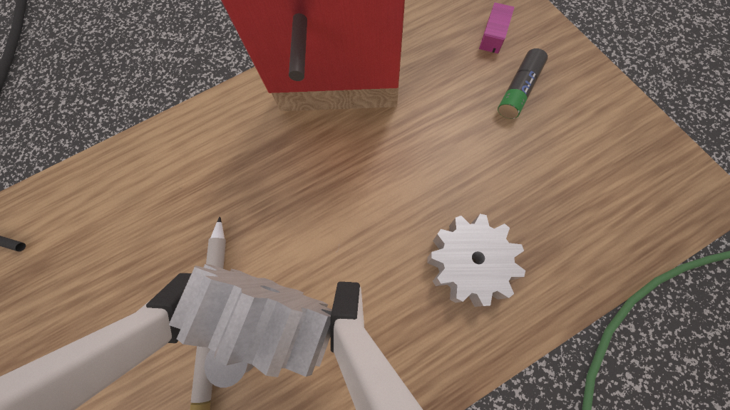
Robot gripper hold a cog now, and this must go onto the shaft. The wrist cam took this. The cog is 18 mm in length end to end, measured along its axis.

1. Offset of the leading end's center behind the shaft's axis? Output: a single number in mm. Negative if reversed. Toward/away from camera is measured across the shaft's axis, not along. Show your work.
Leading end at (270, 289), shaft at (296, 76)
Gap along the axis ≈ 90.9 mm
Pushed straight on, it lands at (286, 69)
Its miss has a component of 5.3 px toward the viewer
Scale that way ≈ 1.54 px/mm
Offset = 5.3 / 1.54 = 3.4 mm
Answer: -3.4
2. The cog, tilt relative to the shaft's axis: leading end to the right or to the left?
Right
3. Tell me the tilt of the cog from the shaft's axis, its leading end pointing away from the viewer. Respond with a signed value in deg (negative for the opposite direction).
-12
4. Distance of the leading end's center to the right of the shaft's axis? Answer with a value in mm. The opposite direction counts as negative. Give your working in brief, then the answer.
Leading end at (270, 289), shaft at (296, 76)
Gap along the axis ≈ 90.9 mm
Pushed straight on, it lands at (286, 69)
Its miss has a component of 10.5 px to the left
Scale that way ≈ 2.4 px/mm
Offset = 10.5 / 2.4 = 4.4 mm
Answer: -4.4
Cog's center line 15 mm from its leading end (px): (252, 332)
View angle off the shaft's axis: 52°
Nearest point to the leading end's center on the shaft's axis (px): (283, 289)
